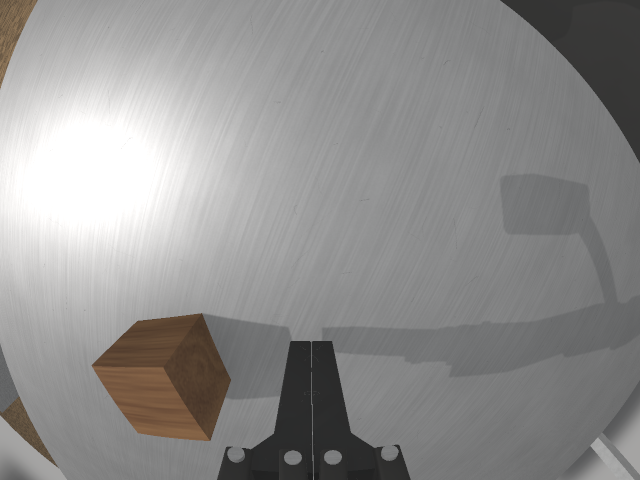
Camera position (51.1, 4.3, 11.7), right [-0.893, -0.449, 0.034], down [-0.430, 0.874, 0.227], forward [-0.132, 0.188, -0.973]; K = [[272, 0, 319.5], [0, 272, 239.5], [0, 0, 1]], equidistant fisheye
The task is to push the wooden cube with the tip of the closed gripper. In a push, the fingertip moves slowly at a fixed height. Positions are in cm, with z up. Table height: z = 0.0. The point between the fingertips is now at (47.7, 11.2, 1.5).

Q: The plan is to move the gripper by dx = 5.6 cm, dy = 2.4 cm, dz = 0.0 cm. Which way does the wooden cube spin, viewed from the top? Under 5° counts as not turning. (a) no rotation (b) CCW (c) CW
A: b

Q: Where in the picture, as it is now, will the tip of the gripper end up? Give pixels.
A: (184, 341)
